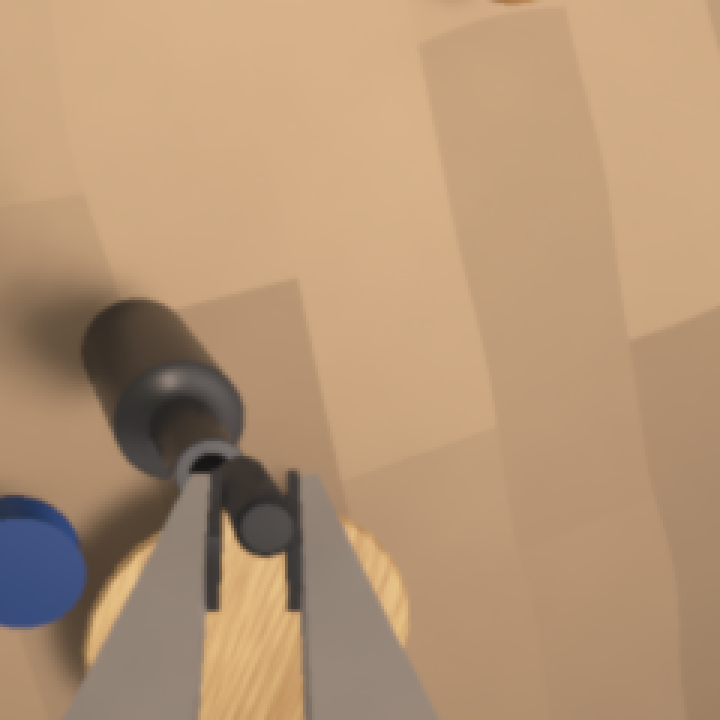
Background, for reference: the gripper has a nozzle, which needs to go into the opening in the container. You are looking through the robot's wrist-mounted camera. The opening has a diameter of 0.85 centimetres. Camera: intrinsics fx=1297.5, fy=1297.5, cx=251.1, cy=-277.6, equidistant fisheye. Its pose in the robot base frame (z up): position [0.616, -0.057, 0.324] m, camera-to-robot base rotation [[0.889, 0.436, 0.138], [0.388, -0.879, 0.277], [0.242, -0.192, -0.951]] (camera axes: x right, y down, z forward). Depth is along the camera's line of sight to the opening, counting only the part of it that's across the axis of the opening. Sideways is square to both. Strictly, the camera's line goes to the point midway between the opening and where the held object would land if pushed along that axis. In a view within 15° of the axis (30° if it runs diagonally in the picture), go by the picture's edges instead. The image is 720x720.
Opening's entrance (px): x=210, y=472
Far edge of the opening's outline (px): x=221, y=488
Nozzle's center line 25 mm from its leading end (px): x=241, y=478
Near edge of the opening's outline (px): x=200, y=455
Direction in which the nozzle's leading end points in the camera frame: [-0.08, 0.43, 0.90]
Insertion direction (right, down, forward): [-0.24, 0.19, 0.95]
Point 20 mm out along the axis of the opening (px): x=235, y=510
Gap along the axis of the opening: 8 mm
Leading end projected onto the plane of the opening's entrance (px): x=221, y=445
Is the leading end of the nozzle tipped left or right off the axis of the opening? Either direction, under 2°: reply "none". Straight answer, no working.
none
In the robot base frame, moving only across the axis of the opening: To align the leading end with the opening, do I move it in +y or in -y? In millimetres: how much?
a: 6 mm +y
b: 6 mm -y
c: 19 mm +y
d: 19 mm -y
b
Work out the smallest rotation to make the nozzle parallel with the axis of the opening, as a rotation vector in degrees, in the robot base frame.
[9, 14, 0]
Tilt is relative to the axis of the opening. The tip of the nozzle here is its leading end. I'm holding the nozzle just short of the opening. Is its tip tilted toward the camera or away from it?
Away from the camera.
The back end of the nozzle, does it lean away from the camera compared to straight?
No
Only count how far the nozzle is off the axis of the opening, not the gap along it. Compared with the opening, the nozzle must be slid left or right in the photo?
Left
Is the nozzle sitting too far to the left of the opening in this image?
No
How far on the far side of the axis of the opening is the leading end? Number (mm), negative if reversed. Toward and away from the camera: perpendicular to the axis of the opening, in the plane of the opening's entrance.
-4
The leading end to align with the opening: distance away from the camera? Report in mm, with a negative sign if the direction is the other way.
+4
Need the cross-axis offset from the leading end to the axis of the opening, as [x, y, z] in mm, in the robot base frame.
[0.2, -5.9, 0.0]
